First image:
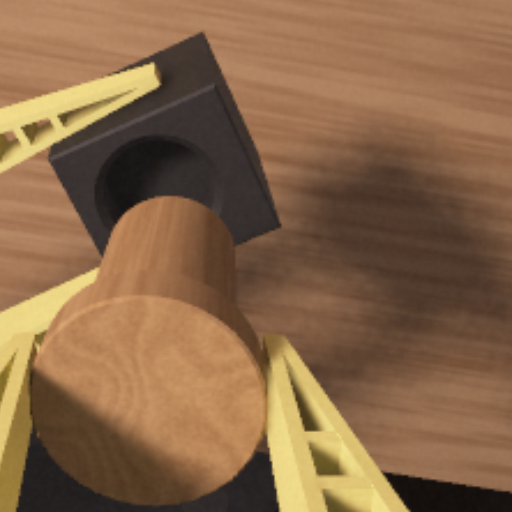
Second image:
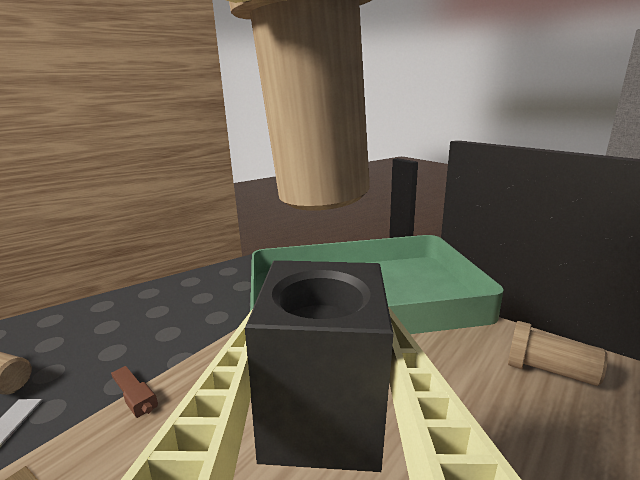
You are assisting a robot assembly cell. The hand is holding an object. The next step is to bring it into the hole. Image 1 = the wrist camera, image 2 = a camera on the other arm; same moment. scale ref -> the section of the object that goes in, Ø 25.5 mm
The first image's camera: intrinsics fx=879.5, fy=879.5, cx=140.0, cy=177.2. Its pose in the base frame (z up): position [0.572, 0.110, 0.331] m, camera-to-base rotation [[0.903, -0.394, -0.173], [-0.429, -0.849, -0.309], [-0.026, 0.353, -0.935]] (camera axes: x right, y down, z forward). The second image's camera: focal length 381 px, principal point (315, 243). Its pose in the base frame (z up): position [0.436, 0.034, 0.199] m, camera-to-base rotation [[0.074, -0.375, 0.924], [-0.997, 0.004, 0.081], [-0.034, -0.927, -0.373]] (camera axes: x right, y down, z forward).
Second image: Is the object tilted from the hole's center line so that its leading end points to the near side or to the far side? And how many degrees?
far side, 2°
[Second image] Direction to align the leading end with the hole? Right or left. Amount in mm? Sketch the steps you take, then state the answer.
Leading end at (324, 197), hole at (321, 291)
Gap along the axis ≈ 29.2 mm
Pushed straight in, it lands at (324, 288)
Its miss has a component of 3.3 px right
Scale that way ≈ 3.23 px/mm
Offset = 3.3 / 3.23 = 1.0 mm
So: left, 1.0 mm
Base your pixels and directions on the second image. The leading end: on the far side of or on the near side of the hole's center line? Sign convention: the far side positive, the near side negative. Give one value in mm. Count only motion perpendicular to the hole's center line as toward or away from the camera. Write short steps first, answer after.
The second image: leading end at (324, 197), hole at (321, 291)
The first image: leading end at (171, 252), hole at (158, 195)
Let g be the gap along the axis, d the offset away from the second image's camera, and s the offset to the right in the second image
s ≈ 1.0 mm
In the second image it looks 26.5 mm out along the axis: 0.87 g + 0.49 d = 26.5
In the first image it looks 2.4 mm across the axis (right is positive): 0.89 d + 0.46 s = 2.4
Solving: g = 29.2 mm, d = 2.2 mm
So: 2.2
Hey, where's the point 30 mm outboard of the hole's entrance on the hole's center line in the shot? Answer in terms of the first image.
(159, 255)
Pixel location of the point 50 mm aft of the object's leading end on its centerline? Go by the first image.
(149, 384)
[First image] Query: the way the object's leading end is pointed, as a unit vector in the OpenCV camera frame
[0.10, -0.31, 0.95]
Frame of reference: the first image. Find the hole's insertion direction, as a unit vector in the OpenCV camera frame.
[0.01, -0.38, 0.93]
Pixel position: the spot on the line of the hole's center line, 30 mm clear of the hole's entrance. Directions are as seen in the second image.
(321, 196)
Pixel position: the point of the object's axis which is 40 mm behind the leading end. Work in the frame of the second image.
(307, 38)
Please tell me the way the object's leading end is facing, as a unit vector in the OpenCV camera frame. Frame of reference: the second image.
[0.11, 0.91, 0.41]
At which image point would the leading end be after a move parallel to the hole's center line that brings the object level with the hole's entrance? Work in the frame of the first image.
(169, 195)
